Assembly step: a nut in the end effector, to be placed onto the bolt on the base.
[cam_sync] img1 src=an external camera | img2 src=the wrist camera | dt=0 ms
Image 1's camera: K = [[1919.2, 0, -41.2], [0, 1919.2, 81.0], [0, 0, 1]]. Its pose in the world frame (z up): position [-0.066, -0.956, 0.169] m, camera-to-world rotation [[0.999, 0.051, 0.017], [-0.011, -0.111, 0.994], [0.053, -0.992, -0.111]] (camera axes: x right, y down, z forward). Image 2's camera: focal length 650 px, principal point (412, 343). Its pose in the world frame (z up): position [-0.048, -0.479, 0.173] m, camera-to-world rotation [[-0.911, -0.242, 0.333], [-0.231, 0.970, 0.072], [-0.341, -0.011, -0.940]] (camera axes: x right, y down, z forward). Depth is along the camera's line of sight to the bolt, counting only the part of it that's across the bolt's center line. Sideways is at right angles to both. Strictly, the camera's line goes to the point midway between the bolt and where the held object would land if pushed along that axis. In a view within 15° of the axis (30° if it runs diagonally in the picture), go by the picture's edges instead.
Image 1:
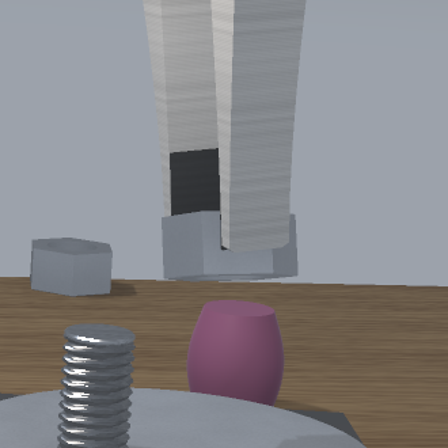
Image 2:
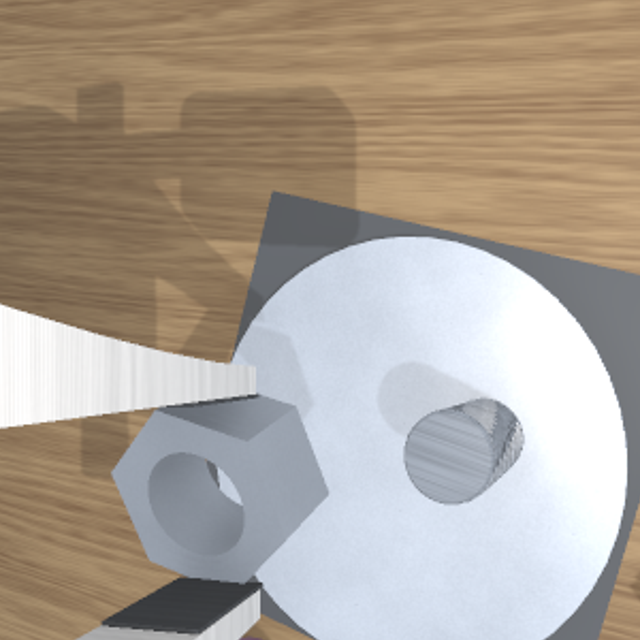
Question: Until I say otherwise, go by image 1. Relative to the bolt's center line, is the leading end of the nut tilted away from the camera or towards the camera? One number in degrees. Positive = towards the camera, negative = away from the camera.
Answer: +15

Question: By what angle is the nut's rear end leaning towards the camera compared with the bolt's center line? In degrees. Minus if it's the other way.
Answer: -15

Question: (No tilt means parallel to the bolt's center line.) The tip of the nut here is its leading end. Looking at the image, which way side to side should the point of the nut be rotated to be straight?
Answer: Left

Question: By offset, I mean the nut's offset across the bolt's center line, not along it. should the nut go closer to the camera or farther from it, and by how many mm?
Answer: closer to the camera, 15.0 mm

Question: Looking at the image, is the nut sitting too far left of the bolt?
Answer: No

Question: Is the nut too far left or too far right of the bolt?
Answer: right
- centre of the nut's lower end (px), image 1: (231, 277)
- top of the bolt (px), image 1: (99, 331)
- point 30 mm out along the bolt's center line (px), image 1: (106, 222)
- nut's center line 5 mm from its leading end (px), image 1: (230, 259)
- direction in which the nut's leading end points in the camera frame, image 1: [0.02, 0.99, -0.16]
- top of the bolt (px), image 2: (447, 457)
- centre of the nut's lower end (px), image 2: (248, 463)
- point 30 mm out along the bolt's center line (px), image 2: (392, 486)
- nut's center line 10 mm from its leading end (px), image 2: (218, 486)
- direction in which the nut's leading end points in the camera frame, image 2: [0.33, -0.27, 0.91]
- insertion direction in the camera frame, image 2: [0.34, 0.01, 0.94]
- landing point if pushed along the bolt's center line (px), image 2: (285, 453)
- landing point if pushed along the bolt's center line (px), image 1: (227, 329)
